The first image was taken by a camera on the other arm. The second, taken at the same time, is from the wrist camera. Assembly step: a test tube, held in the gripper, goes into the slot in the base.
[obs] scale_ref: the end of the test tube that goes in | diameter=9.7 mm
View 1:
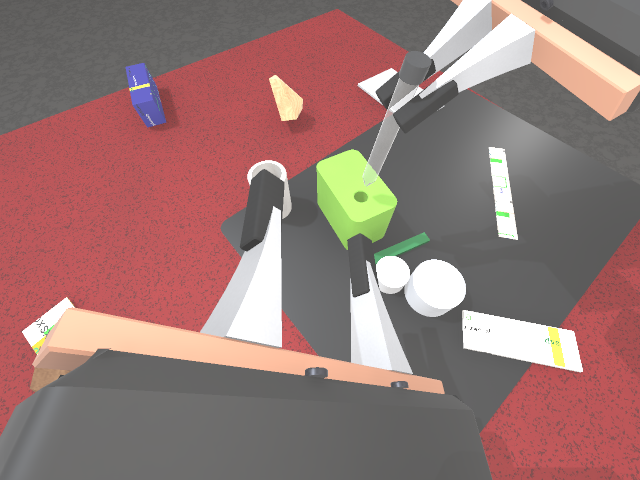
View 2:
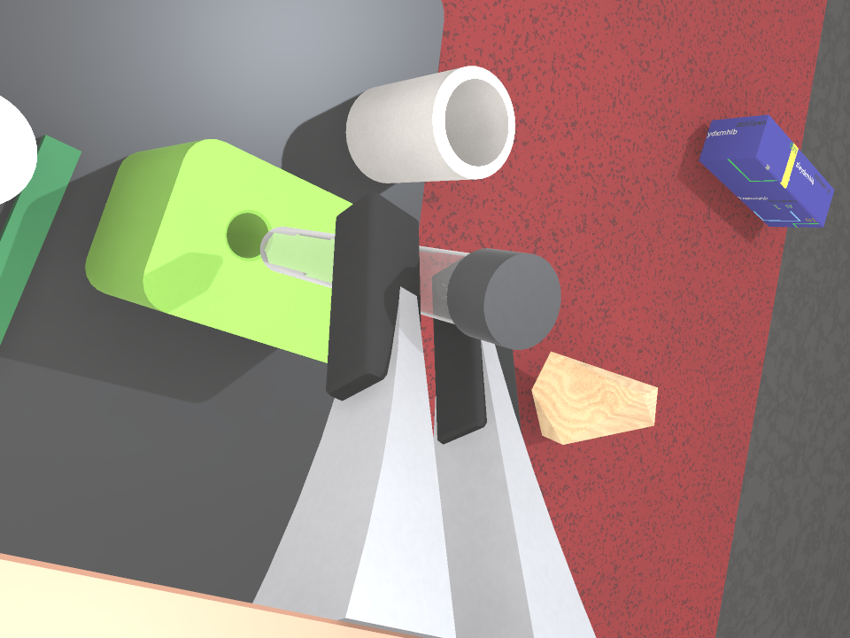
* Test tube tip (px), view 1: [366, 185]
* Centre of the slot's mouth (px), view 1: [361, 196]
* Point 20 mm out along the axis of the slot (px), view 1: [364, 178]
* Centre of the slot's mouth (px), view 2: [249, 235]
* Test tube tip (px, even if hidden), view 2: [268, 246]
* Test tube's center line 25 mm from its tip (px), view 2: [312, 256]
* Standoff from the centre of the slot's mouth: 12.0 mm
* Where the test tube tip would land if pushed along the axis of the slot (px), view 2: [245, 244]
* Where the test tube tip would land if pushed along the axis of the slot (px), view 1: [364, 195]
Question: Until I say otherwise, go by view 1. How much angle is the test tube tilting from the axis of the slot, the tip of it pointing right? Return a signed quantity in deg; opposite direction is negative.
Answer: -6.7
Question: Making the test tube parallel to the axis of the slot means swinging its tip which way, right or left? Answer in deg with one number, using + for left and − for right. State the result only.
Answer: -6.7
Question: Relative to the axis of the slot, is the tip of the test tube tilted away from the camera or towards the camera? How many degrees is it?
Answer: 1.5° away
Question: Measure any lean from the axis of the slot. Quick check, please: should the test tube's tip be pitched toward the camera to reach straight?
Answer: Yes
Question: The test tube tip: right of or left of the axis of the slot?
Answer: Right
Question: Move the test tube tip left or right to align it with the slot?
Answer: Left
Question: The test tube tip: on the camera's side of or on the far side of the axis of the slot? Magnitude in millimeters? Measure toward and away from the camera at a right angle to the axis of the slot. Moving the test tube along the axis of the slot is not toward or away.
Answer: 1.3 mm to the far side
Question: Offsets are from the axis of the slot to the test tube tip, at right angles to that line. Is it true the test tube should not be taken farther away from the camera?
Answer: Yes
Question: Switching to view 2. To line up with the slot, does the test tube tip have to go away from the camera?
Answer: Yes
